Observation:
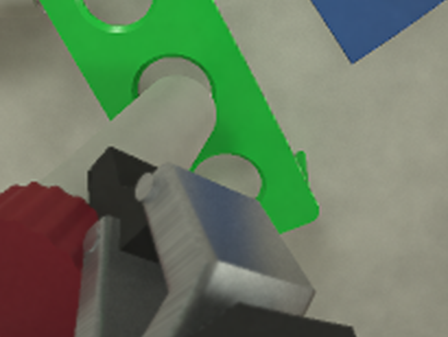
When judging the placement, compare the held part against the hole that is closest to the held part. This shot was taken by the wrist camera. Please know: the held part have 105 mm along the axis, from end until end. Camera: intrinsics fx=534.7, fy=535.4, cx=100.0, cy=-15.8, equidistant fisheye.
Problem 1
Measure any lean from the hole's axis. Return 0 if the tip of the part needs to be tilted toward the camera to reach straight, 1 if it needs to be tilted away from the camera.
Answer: 0
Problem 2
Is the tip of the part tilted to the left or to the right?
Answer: The tip is tilted to the right.
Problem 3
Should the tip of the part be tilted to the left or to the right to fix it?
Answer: The tip should be tilted to the left.
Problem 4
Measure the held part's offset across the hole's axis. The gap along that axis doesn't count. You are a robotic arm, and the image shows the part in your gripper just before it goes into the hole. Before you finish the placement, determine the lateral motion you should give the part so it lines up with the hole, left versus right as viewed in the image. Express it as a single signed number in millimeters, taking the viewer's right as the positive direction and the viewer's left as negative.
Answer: -4.2 mm
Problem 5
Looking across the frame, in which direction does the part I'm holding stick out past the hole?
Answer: To the right.
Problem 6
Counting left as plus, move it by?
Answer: 4.2 mm
